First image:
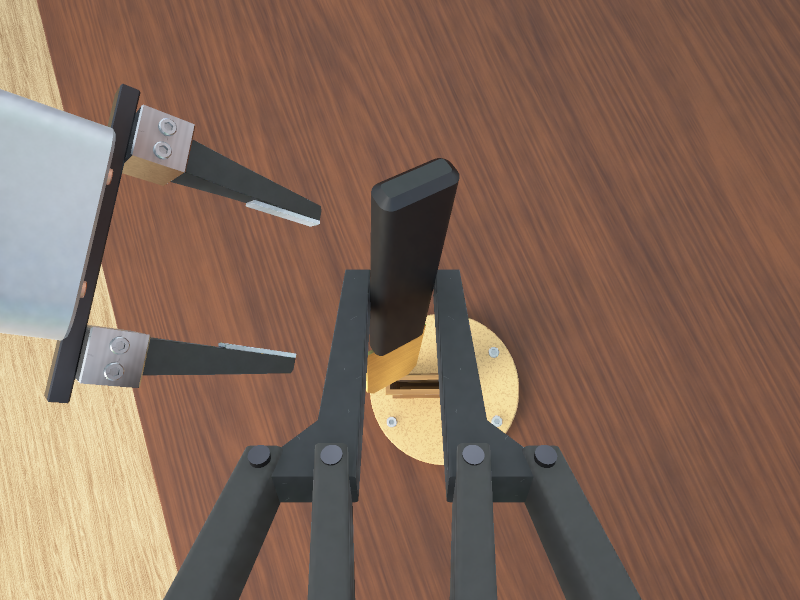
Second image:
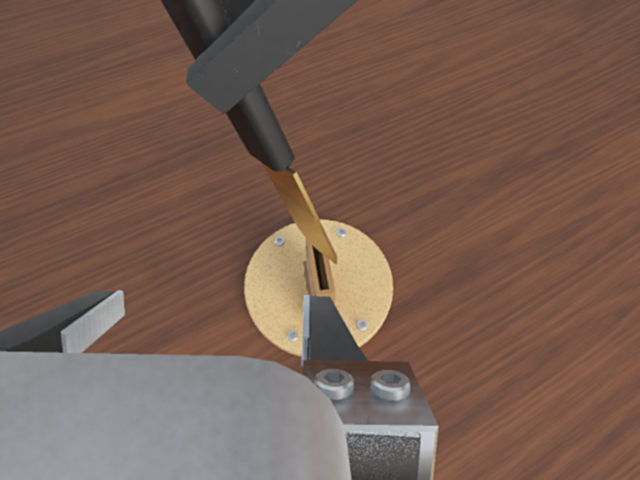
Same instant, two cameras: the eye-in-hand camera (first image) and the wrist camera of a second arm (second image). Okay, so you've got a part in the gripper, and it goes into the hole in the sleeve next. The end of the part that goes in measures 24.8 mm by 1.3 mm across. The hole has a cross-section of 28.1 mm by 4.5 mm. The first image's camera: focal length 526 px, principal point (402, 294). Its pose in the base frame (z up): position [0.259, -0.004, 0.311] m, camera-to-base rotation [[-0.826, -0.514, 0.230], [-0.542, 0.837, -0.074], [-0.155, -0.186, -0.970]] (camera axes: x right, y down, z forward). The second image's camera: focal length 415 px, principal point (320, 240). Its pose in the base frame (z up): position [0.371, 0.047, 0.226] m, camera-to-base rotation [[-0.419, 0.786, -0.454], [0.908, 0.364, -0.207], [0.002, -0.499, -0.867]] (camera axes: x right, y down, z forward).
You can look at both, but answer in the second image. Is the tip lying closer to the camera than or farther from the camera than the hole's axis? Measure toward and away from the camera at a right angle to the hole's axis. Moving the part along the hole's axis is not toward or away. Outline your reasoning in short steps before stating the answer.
Tip at (323, 253), hole at (319, 263)
Gap along the axis ≈ 26.8 mm
Pushed straight in, it lands at (322, 280)
Its miss has a component of 16.8 px closer to the camera
Scale that way ≈ 1.91 px/mm
Offset = 16.8 / 1.91 = 8.8 mm
So: Closer
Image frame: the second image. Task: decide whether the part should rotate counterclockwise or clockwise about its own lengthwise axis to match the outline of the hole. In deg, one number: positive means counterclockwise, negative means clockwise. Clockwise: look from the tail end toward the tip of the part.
-31
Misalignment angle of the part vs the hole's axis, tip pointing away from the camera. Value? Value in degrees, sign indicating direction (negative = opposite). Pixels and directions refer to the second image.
-10
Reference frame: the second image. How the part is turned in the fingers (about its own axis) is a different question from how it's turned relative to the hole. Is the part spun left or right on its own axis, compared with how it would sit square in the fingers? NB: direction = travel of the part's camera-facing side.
Right
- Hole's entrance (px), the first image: (417, 384)
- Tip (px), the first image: (390, 383)
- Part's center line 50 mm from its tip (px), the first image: (396, 340)
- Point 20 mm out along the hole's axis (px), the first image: (412, 383)
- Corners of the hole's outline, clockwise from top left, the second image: (310, 238), (319, 237), (329, 289), (319, 290)
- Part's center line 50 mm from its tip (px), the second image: (275, 163)
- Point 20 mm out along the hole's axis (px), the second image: (319, 242)
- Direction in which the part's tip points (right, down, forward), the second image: [0.31, 0.61, 0.73]
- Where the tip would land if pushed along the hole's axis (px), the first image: (400, 384)
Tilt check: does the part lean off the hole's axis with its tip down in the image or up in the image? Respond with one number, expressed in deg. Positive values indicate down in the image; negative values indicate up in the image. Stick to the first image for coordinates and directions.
17
